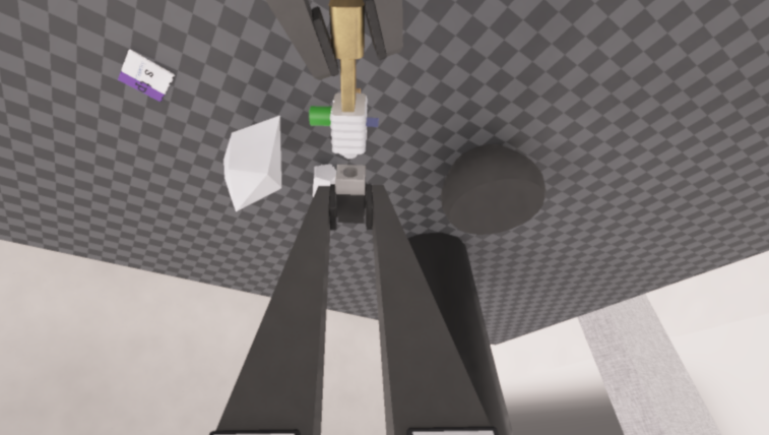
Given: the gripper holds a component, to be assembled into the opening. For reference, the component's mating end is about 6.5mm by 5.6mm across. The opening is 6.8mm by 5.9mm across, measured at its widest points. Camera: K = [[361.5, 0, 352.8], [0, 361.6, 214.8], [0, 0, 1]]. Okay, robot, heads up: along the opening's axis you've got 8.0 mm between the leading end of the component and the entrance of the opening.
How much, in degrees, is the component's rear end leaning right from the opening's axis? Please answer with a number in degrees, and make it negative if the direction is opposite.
0
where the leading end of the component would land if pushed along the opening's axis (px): [350, 172]

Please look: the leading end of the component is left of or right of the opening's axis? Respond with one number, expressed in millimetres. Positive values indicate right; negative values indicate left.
-0.1
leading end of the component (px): [350, 154]
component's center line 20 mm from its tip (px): [349, 101]
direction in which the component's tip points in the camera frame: [0.01, 0.68, 0.74]
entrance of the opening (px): [350, 172]
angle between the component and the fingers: 16°
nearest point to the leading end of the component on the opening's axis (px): [350, 154]

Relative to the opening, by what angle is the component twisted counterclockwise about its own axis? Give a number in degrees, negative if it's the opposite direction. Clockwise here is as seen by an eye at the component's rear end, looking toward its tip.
0
